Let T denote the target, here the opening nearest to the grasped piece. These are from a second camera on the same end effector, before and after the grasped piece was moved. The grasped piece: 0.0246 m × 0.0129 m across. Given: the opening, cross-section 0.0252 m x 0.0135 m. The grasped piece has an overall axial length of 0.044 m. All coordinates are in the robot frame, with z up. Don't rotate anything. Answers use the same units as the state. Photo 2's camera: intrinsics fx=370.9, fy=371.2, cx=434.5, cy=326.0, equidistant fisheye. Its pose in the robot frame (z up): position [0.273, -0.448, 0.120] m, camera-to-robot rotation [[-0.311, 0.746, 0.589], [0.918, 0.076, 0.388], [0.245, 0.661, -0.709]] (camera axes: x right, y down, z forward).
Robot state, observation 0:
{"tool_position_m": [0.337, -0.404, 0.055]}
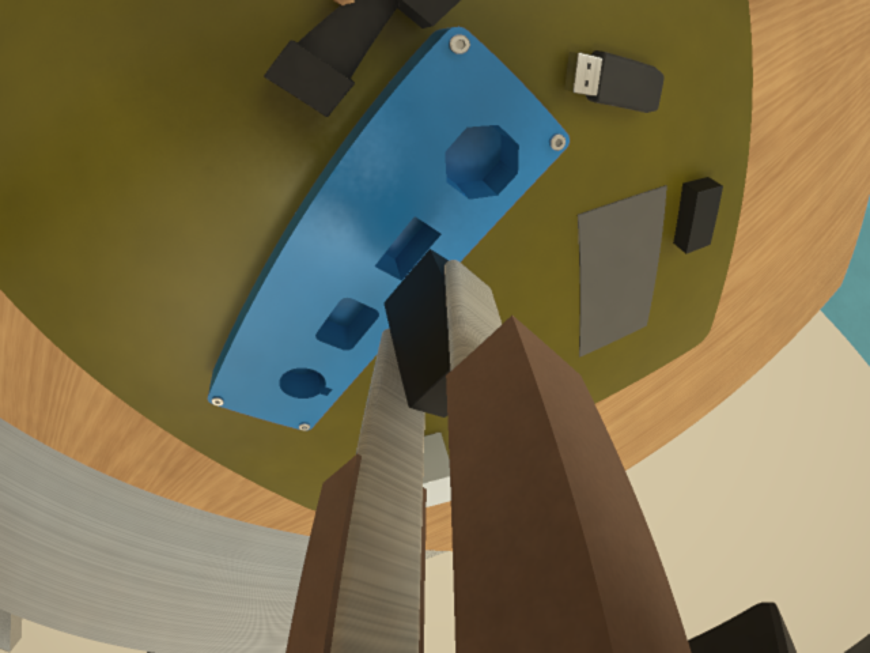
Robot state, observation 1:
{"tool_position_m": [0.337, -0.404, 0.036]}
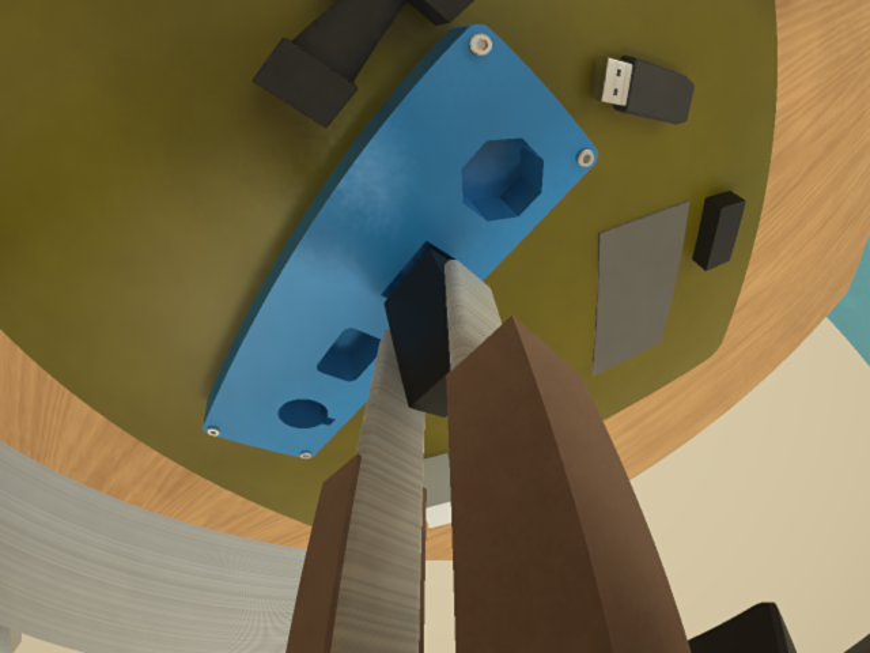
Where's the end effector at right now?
[0.337, -0.404, 0.036]
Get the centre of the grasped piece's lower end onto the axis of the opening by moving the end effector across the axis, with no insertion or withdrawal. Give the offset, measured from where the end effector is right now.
[0.000, 0.000, 0.000]
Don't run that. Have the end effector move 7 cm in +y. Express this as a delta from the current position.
[0.000, 0.070, 0.000]
